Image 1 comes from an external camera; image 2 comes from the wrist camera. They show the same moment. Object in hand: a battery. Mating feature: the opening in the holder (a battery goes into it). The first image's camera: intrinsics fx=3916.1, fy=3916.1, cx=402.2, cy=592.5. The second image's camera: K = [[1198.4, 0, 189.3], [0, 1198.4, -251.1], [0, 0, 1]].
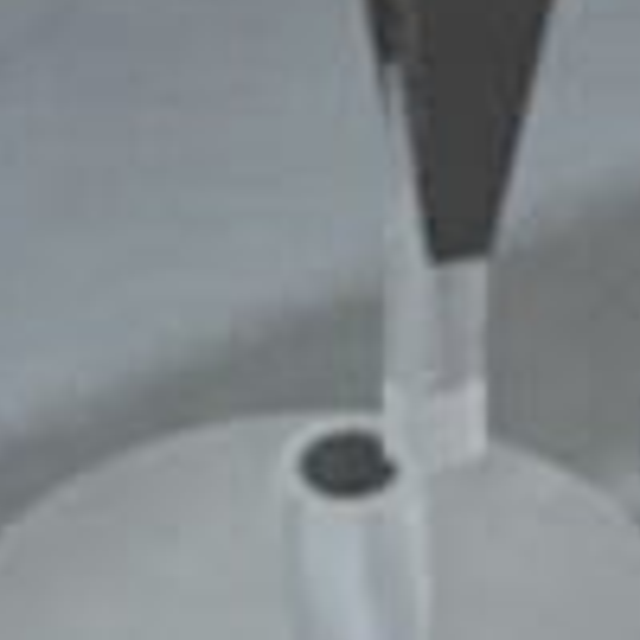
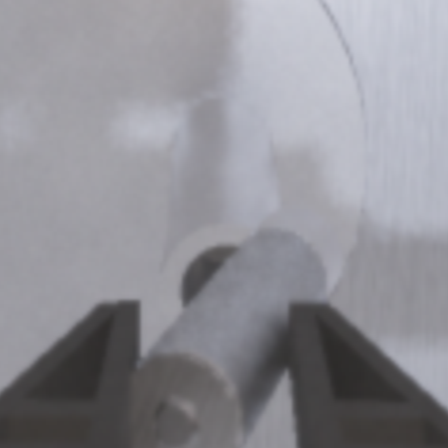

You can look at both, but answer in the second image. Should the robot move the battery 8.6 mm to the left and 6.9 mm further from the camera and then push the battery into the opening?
Not yet. Tilt the battery's tail end 16° to the right and 7° further from the camera, pivoting on its tip. Then make that move, and guide it straight in.
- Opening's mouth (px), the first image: (349, 464)
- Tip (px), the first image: (432, 451)
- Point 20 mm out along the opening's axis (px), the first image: (343, 324)
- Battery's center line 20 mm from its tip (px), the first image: (435, 277)
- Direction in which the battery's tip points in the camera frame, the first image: [-0.01, 0.89, 0.46]
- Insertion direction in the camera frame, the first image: [0.02, 0.72, 0.70]
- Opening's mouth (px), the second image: (227, 291)
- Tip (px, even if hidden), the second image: (297, 253)
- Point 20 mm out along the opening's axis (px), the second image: (229, 378)
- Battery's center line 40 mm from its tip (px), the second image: (194, 398)
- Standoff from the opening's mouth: 7.3 mm
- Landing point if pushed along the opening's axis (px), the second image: (292, 228)
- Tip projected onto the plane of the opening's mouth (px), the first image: (433, 501)

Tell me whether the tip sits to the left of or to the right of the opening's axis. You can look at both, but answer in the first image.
Right

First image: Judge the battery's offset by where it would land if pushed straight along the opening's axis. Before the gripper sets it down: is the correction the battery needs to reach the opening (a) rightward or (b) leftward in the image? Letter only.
b
